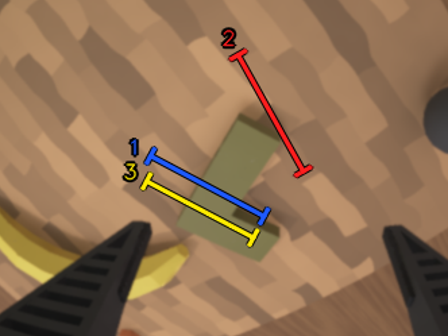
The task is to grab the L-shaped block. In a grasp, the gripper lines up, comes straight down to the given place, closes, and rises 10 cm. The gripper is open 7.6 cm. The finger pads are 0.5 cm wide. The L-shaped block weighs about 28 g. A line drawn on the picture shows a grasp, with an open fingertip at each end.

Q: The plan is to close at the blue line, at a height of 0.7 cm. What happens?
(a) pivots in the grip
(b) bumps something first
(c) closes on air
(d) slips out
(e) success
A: e
